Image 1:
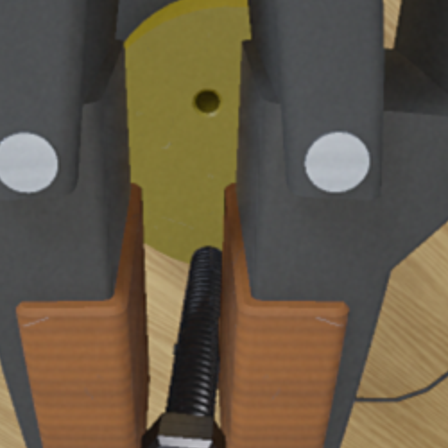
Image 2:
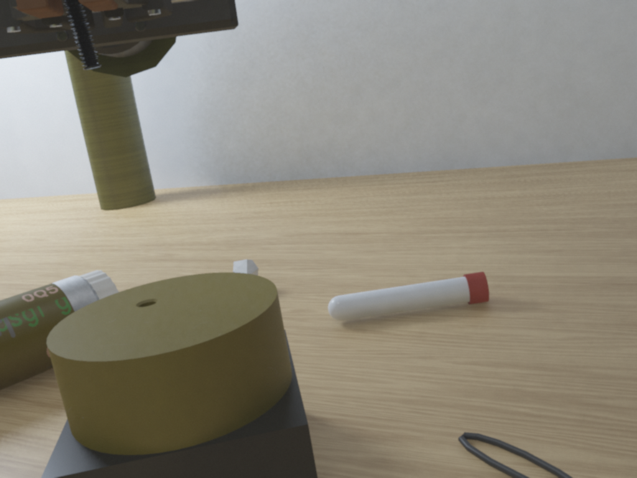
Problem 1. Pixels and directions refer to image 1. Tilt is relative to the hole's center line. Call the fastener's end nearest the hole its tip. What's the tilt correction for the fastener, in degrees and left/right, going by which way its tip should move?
4° left
